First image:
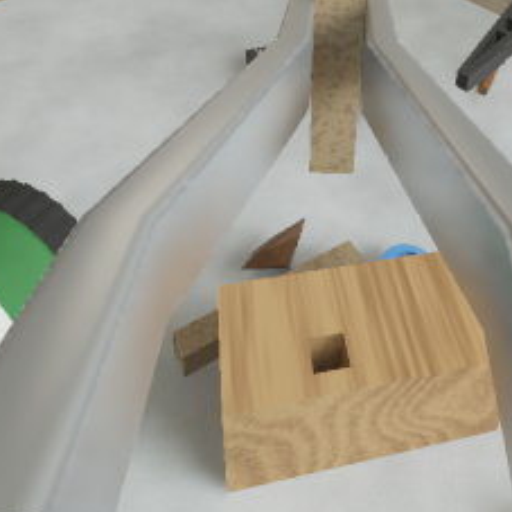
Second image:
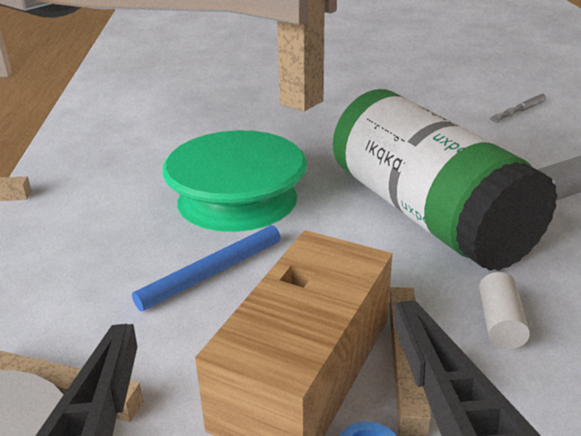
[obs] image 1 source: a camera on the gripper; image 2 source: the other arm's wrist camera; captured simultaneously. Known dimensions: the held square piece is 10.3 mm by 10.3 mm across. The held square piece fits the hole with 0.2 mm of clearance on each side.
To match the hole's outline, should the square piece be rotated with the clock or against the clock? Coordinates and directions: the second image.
against

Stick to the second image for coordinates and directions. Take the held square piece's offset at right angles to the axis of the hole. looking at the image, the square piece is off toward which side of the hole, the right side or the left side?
the right side
